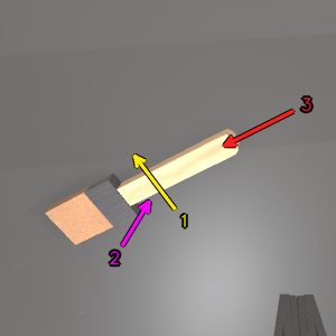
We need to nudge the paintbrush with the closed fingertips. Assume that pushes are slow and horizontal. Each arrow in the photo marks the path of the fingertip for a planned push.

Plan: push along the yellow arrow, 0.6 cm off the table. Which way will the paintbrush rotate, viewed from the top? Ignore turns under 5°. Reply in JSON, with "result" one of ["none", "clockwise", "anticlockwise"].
{"result": "anticlockwise"}
